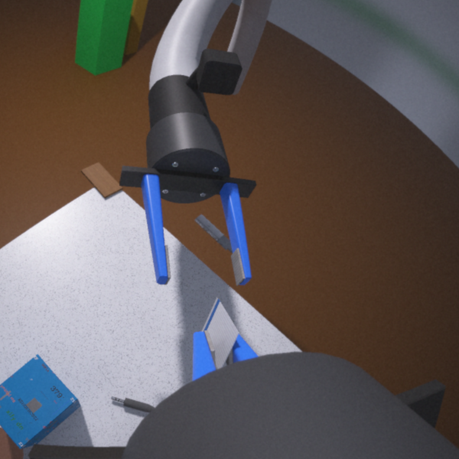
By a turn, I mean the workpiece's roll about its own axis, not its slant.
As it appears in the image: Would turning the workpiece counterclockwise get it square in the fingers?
Yes
